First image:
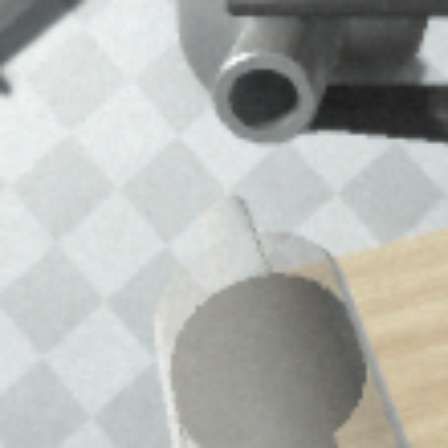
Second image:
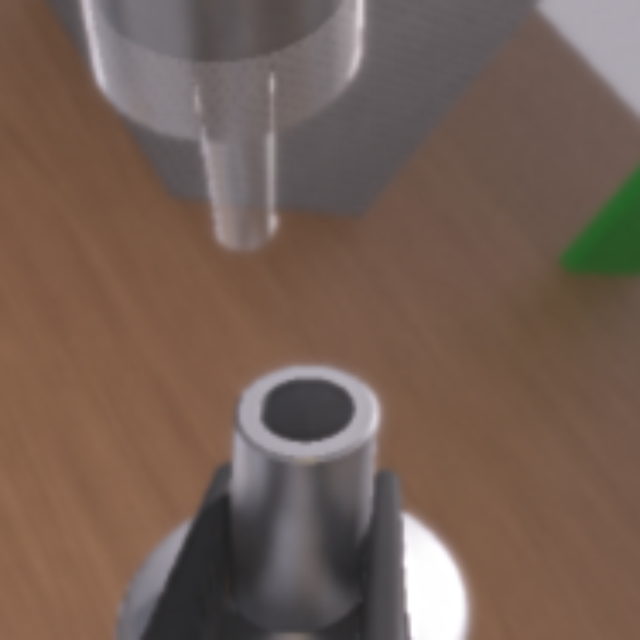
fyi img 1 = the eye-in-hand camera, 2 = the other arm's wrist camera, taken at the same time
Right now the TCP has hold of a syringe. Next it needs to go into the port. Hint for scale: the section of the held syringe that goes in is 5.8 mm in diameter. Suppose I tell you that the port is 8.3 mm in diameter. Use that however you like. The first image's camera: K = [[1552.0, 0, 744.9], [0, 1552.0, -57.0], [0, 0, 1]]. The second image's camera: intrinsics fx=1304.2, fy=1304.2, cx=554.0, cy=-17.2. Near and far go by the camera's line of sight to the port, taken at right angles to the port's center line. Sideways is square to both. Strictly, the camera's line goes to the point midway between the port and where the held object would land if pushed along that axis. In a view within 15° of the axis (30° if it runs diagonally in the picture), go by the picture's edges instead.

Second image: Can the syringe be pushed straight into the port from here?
No. Swing the syringe's rear end 4 deg right and 19 deg away from the camera, pivoting on its tip. Shift the syringe 5.7 mm right and 1.9 mm toward the camera. Then guide it straight in.

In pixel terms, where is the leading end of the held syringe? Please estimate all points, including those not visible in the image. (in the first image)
(226,213)

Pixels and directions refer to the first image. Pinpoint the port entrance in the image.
(264,100)

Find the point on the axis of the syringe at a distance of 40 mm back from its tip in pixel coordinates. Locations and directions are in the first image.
(285,426)

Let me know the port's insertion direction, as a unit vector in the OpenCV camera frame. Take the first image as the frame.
[-0.09, -0.33, 0.94]

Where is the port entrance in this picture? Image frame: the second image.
(307,408)

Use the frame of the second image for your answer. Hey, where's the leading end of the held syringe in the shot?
(246,228)

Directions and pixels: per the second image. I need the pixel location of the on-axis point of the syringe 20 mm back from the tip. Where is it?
(231,56)

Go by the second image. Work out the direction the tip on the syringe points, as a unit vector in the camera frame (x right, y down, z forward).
[-0.10, 0.74, 0.66]

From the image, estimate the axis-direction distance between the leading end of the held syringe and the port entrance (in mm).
17.0 mm

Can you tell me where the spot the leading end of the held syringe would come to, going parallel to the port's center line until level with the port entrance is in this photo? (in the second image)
(240,395)

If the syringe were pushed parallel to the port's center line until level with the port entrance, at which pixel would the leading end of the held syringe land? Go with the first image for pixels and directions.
(258,144)
